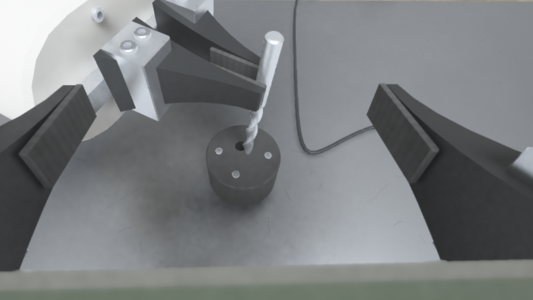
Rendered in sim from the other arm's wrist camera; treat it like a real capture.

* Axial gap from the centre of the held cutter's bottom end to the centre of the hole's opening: 1.1 mm
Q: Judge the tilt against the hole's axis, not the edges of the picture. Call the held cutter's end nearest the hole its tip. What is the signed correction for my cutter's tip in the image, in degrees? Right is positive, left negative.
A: 4.7°
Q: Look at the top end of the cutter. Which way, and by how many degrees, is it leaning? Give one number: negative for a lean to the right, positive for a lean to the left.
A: -4.7°
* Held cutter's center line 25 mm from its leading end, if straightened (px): (248, 123)
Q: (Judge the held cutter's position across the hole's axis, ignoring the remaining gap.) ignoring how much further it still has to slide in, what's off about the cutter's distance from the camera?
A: it's too close
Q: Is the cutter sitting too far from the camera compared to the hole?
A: No
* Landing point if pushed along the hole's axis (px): (246, 150)
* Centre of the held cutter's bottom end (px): (246, 149)
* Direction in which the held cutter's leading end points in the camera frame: [-0.10, 0.51, 0.86]
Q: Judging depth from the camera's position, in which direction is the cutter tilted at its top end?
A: Toward the camera's position
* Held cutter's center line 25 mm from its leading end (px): (252, 127)
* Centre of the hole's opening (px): (240, 145)
